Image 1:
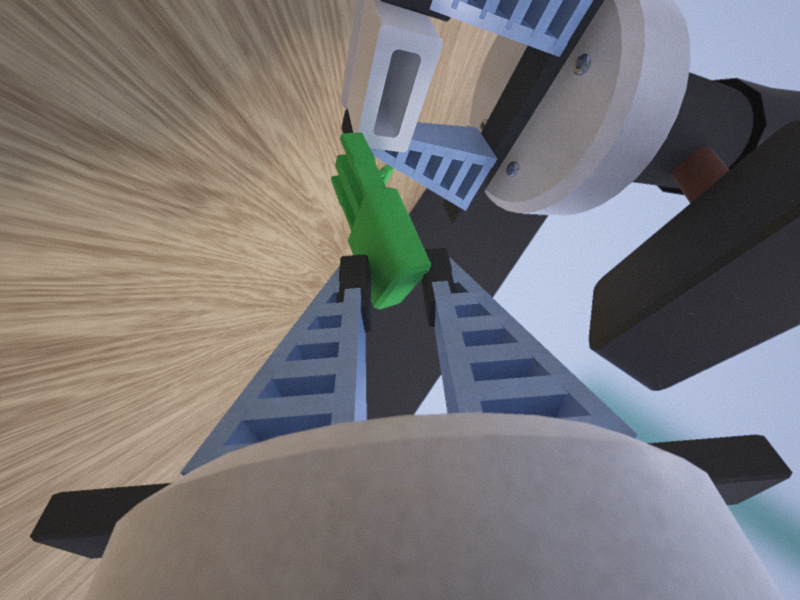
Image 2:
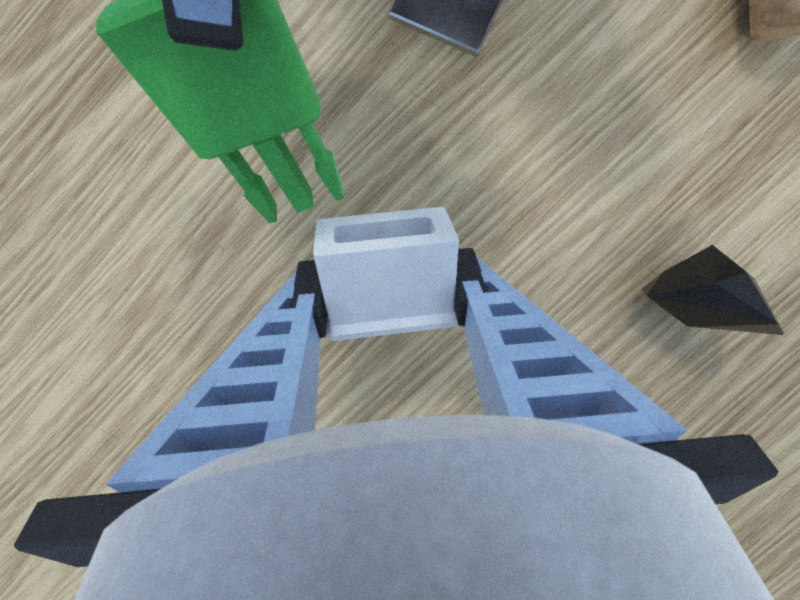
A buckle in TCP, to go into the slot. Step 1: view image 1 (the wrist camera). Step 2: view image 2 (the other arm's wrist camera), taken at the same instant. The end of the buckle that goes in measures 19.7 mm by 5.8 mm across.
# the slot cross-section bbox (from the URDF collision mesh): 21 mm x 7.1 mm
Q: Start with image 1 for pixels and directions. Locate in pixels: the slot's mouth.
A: (395, 97)
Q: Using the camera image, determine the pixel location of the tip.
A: (345, 157)
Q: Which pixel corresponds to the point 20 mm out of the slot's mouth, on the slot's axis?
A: (413, 147)
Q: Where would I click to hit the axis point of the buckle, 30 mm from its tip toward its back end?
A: (386, 255)
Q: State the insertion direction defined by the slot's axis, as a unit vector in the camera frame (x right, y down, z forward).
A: [-0.20, -0.83, 0.52]
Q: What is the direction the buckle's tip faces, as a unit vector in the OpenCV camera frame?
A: [-0.37, -0.90, 0.23]
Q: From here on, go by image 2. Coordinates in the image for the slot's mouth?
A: (384, 229)
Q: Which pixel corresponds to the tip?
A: (305, 202)
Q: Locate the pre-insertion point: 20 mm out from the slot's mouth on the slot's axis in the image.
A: (375, 128)
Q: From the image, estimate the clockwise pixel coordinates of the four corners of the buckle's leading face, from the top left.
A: (269, 206), (341, 181), (344, 198), (268, 224)
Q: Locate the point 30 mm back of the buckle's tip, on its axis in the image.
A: (219, 61)
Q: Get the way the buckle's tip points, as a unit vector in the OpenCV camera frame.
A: [0.23, 0.51, 0.83]
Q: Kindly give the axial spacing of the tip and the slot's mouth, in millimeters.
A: 2.9 mm
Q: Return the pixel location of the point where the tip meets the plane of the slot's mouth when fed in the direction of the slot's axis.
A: (308, 214)
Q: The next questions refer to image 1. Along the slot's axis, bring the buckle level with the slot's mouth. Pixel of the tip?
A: (344, 151)
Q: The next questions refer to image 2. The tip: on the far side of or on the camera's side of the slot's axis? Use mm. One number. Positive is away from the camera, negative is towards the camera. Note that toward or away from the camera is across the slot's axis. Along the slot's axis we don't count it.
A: 11.3
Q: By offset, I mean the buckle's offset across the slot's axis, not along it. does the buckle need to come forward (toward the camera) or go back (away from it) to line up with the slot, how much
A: forward, 11.3 mm
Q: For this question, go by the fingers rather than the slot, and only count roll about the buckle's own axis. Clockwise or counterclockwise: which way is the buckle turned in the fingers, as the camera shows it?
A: clockwise
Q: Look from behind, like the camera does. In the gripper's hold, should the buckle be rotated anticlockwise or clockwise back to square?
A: It should be rotated anticlockwise by 20 degrees.
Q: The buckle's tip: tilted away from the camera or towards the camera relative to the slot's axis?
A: away
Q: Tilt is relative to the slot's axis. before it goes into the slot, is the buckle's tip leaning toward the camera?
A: no
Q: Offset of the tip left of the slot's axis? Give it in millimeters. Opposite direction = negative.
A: 15.7
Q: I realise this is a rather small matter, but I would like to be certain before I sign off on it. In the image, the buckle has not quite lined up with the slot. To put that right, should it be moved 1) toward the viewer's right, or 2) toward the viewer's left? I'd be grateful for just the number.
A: 1
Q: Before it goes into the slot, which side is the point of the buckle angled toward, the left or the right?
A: It's angled toward the right.
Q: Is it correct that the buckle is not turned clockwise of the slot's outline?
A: Yes
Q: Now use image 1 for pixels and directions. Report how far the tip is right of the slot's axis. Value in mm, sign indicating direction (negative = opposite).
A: -16.4
